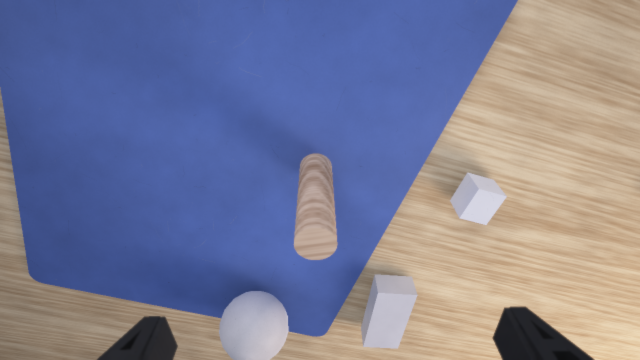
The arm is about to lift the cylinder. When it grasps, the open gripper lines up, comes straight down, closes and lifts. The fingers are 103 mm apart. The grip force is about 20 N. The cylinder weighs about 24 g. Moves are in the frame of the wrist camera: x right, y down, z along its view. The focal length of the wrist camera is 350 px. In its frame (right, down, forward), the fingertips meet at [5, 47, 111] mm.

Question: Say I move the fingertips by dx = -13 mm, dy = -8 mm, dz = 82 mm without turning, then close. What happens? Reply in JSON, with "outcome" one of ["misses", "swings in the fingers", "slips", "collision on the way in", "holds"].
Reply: {"outcome": "misses"}
